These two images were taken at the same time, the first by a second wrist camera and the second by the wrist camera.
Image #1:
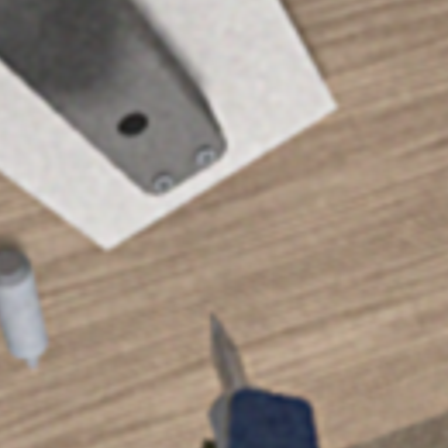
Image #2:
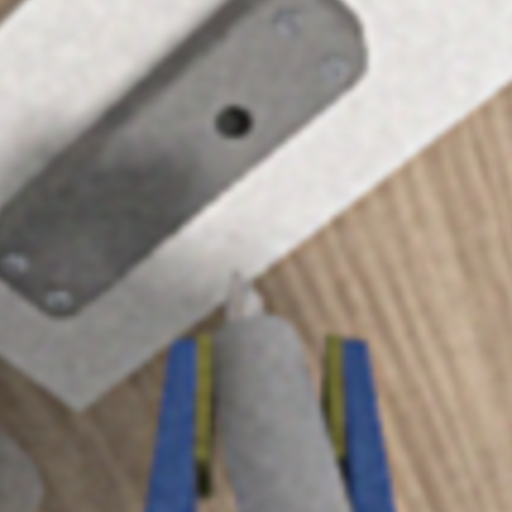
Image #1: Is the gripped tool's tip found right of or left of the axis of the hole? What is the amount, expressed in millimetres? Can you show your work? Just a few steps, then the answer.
Tip at (212, 313), hole at (133, 124)
Gap along the axis ≈ 41.9 mm
Pushed straight in, it lands at (135, 127)
Its miss has a component of 1.1 px right
Scale that way ≈ 5.45 px/mm
Offset = 1.1 / 5.45 = 0.2 mm
=> 0.2 mm right
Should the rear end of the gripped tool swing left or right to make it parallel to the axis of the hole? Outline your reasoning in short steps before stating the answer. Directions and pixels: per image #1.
Tip at (212, 313)
10 mm back along its center line: (229, 368)
If it were straight, that would be at (233, 364)
The difference has a component of 4.9 px left
At about 6.24 px/mm, that's 4.9 / 6.24 = 0.8 mm
Its rear end leans asin(0.8 / 10) = 5° that way, so its tip points right
=> Right
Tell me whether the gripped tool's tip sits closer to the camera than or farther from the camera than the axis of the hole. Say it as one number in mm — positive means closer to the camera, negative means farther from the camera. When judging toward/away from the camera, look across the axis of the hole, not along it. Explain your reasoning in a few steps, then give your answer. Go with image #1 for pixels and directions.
Image #1: tip at (212, 313), hole at (133, 124)
Image #2: tip at (235, 272), hole at (233, 122)
Let g be the gap along the axis, d the offset away from image #1's camera, and s the offset to the right in image #1
s ≈ 0.2 mm
In image #1 it looks 32.0 mm out along the axis: 0.75 g + 0.66 d = 32.0
In image #2 it looks 0.8 mm across the axis (right is positive): 0.87 d - 0.5 s = 0.8
Solving: g = 41.8 mm, d = 1.0 mm
=> -1.0
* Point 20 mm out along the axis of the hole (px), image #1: (167, 208)
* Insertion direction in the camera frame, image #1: [-0.35, -0.85, 0.40]
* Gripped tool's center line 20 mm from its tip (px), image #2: (259, 372)
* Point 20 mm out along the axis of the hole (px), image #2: (231, 188)
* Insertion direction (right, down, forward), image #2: [0.00, -0.59, 0.81]
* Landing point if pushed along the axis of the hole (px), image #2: (238, 119)
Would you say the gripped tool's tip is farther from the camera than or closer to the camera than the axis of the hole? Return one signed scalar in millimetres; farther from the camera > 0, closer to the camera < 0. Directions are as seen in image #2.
-0.7
